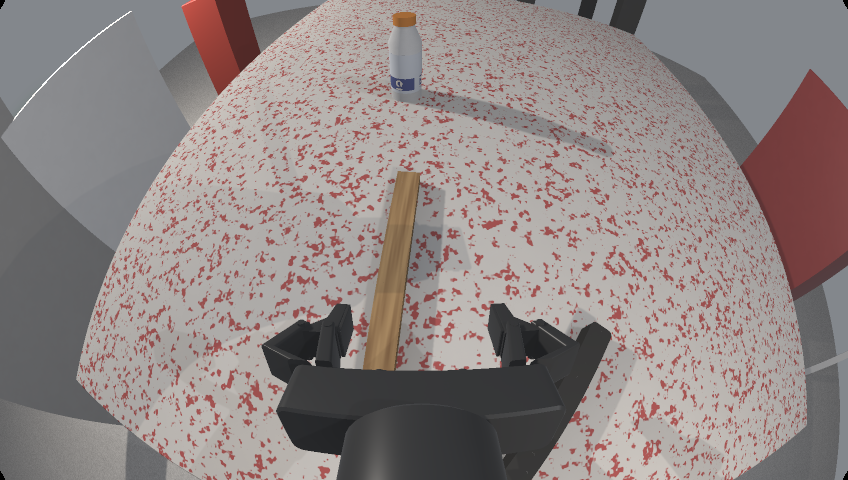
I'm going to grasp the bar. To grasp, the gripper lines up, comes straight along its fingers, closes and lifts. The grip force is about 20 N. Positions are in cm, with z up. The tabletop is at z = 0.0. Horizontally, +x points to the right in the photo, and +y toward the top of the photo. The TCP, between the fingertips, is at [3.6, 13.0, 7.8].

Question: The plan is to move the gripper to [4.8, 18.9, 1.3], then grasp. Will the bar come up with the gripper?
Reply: No

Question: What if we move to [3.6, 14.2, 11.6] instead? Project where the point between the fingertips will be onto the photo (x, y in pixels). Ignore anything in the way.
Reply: [420, 274]

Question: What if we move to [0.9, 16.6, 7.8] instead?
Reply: [379, 263]

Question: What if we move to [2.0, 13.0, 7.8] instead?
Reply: [392, 317]

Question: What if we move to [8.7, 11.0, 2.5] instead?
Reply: [488, 360]
